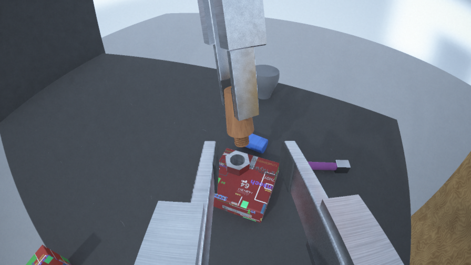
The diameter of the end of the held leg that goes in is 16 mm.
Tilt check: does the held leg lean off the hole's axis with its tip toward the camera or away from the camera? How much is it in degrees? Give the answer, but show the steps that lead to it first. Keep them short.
If it were straight, the held leg would be seen about 45° from end-on
It's seen about 54° from end-on
Its rear end leans 54 - 45 = 9° away from the camera, so its tip points toward the camera
So: toward, 9°
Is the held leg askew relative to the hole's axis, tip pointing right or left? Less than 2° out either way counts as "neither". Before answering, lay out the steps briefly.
Tip at (241, 143)
20 mm back along its center line: (240, 127)
If it were straight, that would be at (242, 129)
The difference has a component of 2.2 px left
At about 0.99 px/mm, that's 2.2 / 0.99 = 2.2 mm
Its rear end leans asin(2.2 / 20) = 6° that way, so its tip points right
So: right
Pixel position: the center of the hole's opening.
(237, 159)
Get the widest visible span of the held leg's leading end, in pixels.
13 px
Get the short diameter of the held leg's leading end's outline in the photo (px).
8 px
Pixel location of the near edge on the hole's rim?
(237, 165)
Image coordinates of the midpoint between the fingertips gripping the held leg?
(239, 109)
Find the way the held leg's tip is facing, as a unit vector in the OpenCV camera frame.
[0.12, 0.84, 0.53]
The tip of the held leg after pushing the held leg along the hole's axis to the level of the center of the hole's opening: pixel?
(241, 158)
